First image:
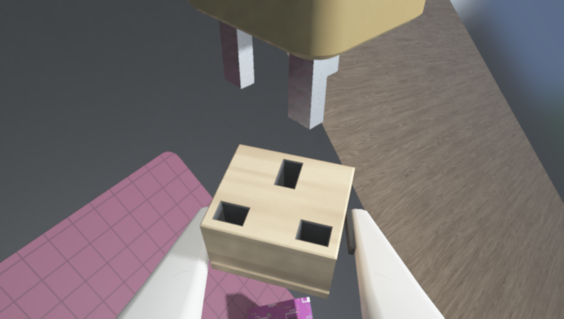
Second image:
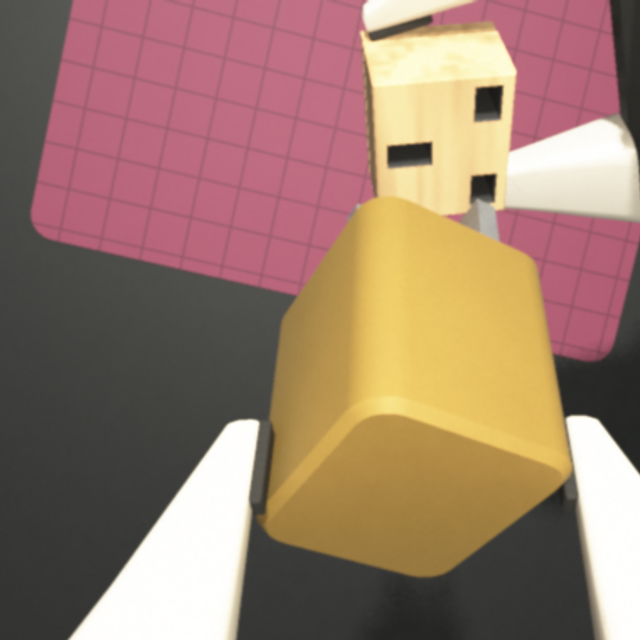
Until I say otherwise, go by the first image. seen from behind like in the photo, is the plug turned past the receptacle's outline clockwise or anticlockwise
clockwise
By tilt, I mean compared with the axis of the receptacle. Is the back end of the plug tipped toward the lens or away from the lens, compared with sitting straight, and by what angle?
Away from the lens, 7°
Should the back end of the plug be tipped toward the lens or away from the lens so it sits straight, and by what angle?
Toward the lens, 7°
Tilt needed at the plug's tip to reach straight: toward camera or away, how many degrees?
Away, 7°
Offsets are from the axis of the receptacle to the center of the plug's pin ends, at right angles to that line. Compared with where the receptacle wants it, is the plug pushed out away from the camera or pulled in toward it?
Pushed out
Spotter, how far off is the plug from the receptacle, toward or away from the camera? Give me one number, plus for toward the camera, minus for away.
-11.8 mm
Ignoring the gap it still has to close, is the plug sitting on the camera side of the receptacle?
No
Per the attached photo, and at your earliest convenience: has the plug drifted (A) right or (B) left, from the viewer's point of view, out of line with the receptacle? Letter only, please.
A
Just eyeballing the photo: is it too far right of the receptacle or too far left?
It's too far right.
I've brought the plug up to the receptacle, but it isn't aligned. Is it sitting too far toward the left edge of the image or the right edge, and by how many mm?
The right edge, 3.9 mm
